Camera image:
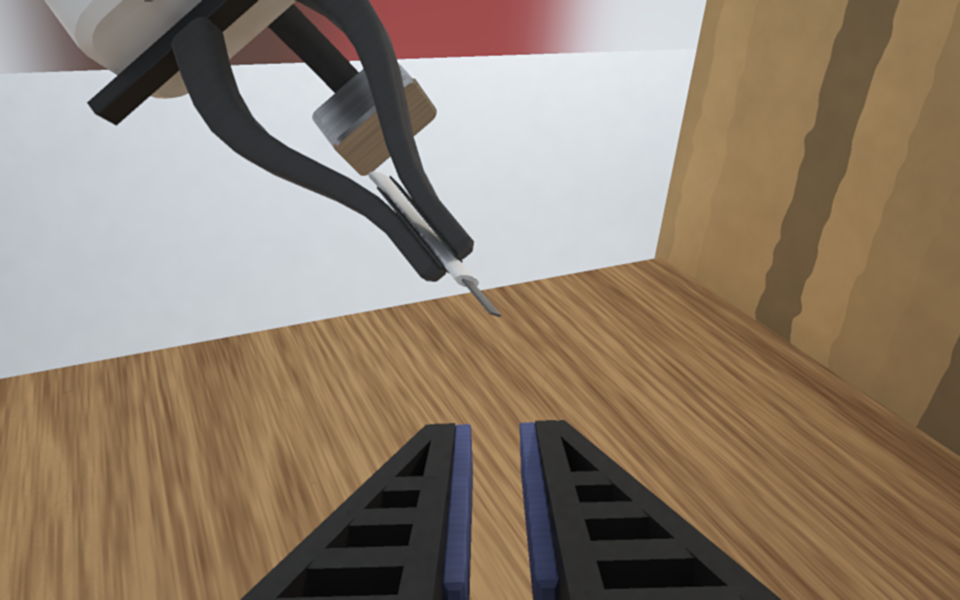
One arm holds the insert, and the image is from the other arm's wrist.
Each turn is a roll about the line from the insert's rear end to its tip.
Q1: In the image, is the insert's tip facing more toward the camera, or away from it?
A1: Toward

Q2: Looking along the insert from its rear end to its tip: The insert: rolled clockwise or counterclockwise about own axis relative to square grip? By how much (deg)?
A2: Clockwise, 19°

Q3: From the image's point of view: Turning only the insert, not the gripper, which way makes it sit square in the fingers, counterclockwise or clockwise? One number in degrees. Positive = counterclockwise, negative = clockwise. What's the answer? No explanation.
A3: -19
